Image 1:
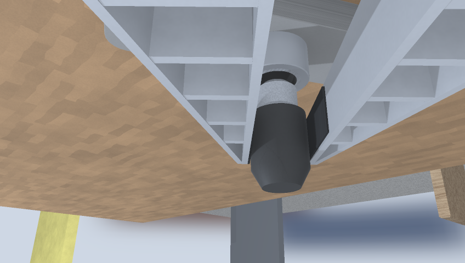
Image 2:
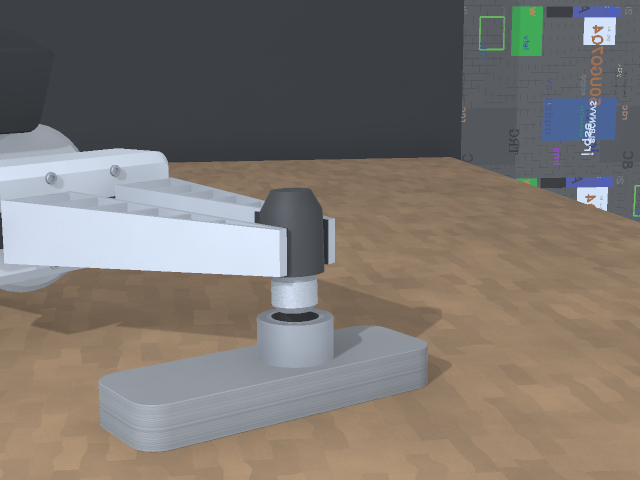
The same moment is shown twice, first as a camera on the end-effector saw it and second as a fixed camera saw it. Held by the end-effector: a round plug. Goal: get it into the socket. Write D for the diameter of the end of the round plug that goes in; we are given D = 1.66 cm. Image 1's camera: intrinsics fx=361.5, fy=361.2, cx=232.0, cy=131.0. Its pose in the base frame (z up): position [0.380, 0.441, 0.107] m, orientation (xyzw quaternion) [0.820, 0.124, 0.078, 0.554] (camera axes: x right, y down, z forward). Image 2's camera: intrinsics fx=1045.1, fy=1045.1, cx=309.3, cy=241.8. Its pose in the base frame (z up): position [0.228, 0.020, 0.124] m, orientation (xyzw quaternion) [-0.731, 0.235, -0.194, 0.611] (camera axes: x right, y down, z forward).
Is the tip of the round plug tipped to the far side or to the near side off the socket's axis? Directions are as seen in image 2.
Near side

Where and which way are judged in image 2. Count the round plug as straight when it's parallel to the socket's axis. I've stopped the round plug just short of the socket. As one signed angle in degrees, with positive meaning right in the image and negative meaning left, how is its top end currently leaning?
-1.7°
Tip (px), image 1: (275, 86)
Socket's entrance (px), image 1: (275, 81)
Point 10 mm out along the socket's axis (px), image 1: (276, 103)
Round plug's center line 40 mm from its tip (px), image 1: (281, 179)
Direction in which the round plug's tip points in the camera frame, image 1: [0.00, -0.91, 0.42]
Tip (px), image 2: (295, 310)
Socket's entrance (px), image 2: (295, 316)
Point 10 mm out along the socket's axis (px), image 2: (294, 288)
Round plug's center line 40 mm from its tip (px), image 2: (290, 199)
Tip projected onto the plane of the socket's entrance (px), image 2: (295, 316)
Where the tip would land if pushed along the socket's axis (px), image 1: (275, 81)

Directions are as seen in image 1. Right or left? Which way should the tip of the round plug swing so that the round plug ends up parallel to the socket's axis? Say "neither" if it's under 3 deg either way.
neither
